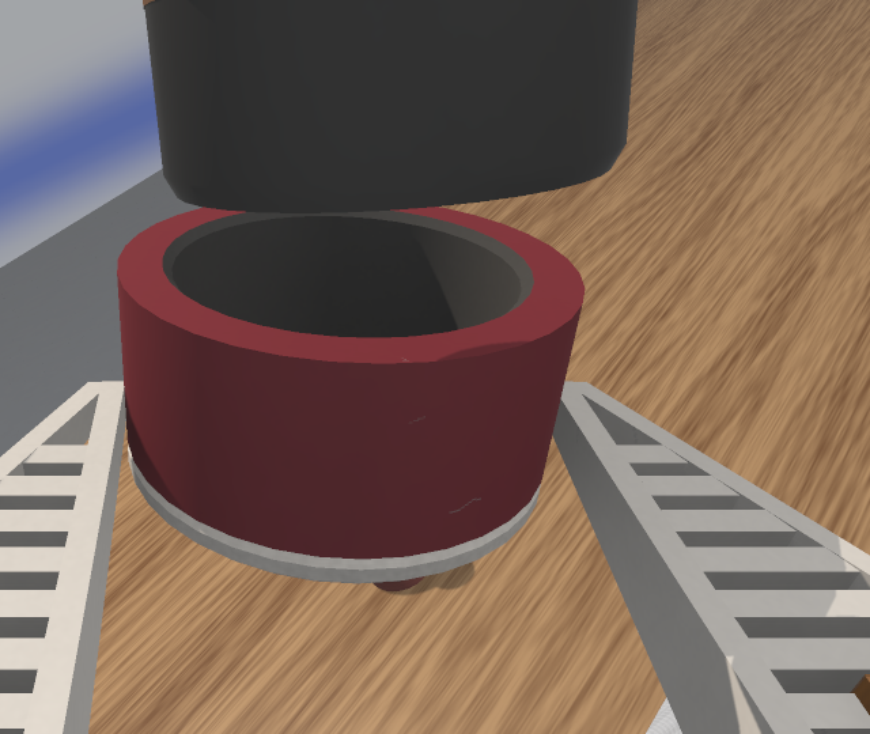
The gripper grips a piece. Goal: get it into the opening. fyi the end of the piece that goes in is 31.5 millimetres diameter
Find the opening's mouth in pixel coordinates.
(342, 258)
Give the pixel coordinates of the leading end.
(382, 174)
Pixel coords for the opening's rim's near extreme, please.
(333, 331)
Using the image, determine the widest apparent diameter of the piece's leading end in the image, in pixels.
435
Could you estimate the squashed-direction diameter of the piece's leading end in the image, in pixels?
59
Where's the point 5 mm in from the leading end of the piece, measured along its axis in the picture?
(380, 101)
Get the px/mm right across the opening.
9.6
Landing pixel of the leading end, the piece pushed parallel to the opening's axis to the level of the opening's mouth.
(364, 355)
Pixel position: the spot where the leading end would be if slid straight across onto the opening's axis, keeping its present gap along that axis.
(354, 114)
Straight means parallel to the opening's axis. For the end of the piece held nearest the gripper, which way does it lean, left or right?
left
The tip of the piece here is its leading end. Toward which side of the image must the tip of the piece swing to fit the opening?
Left
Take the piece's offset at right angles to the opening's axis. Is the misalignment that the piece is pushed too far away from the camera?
No
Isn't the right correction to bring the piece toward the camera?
No
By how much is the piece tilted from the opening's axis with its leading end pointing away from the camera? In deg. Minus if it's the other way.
-7
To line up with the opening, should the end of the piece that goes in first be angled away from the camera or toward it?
away
